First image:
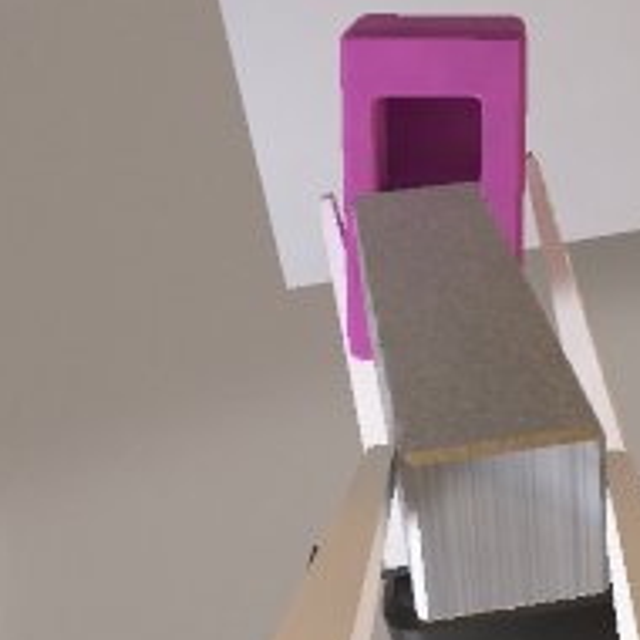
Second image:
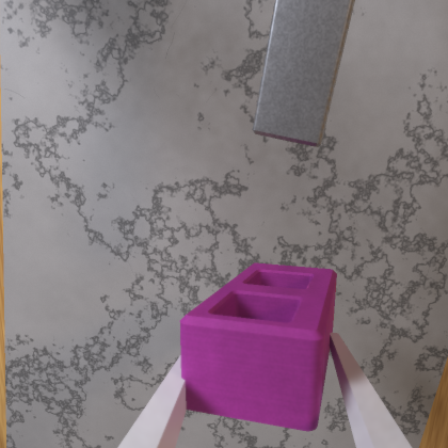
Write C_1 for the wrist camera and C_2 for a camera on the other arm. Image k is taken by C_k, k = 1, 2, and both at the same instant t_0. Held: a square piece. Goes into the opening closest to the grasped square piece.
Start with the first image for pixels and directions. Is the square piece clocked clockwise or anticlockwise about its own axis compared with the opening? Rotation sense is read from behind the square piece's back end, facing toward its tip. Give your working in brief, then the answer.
Across its tip, its midline runs from [364, 252] to [477, 238]
Matched to the opening, that would run from [364, 248] to [477, 242]
So it's rolled about 5° anticlockwise
Answer: anticlockwise

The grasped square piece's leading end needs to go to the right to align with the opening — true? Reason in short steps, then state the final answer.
Tip at [421, 245], opening at [428, 149]
Gap along the axis ≈ 56.2 mm
Pushed straight in, it lands at [437, 174]
Its miss has a component of 9.0 px to the right
Scale that way ≈ 4.14 px/mm
Offset = 9.0 / 4.14 = 2.2 mm
Answer: no

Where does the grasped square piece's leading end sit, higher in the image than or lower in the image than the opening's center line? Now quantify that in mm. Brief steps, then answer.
Tip at [421, 245], opening at [428, 149]
Gap along the axis ≈ 56.2 mm
Pushed straight in, it lands at [437, 174]
Its miss has a component of 25.2 px toward the bottom of the picture
Scale that way ≈ 4.04 px/mm
Offset = 25.2 / 4.04 = 6.2 mm
Answer: lower, 6.2 mm

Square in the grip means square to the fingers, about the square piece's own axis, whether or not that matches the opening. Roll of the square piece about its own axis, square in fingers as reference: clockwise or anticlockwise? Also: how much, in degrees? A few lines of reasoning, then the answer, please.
Across its tip, its midline runs from [364, 252] to [477, 238]
Square in the fingers, that would run from [364, 248] to [477, 242]
So it's rolled about 4° anticlockwise
Answer: anticlockwise, 4 degrees

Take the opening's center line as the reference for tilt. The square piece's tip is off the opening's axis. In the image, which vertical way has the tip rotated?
Up

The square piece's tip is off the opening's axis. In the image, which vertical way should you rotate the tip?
Down

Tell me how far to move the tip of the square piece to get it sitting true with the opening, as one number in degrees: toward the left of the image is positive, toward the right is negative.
-11°
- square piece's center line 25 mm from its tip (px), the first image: [437, 298]
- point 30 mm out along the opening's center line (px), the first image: [419, 180]
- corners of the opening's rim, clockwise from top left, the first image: [374, 96], [481, 97], [480, 200], [376, 199]
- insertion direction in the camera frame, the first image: [0.03, -0.30, 0.95]
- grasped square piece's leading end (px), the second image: [288, 141]
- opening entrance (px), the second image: [280, 278]
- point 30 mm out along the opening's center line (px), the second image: [282, 208]
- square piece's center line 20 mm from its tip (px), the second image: [300, 84]
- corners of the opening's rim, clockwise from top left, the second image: [243, 282], [259, 269], [312, 274], [305, 288]
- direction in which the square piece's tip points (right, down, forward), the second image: [-0.19, 0.93, 0.32]
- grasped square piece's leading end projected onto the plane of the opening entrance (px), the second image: [282, 282]
